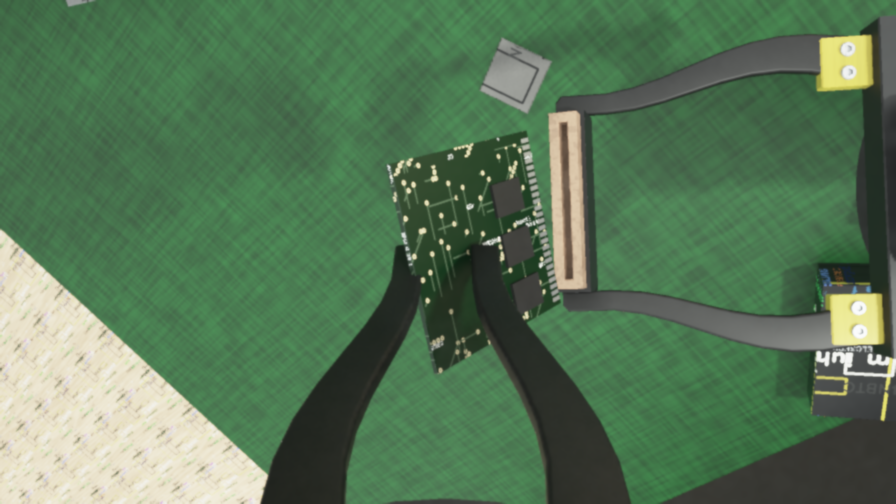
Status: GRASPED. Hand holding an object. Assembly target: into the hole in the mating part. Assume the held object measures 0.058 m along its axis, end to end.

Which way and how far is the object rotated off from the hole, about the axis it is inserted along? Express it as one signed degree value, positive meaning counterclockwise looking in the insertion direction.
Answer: +4.0°

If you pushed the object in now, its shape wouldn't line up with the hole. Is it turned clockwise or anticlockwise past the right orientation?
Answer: It's turned anticlockwise past it.

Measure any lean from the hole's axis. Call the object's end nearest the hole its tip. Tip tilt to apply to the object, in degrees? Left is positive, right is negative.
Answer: +20.6°

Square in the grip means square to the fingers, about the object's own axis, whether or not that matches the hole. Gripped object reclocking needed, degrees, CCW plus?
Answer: -16.5°

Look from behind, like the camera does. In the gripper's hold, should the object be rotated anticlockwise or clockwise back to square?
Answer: It should be rotated clockwise by 16.5 degrees.

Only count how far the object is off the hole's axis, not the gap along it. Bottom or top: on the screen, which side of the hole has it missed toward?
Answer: bottom

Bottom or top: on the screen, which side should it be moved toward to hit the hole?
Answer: top

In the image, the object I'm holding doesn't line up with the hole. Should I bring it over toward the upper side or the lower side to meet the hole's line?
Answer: upper

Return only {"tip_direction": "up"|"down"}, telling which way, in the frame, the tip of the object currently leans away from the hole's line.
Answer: {"tip_direction": "up"}

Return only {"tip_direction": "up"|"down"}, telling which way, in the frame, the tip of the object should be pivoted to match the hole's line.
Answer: {"tip_direction": "down"}

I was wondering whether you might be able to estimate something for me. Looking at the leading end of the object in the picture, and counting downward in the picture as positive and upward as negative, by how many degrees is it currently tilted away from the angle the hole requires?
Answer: -15.0°
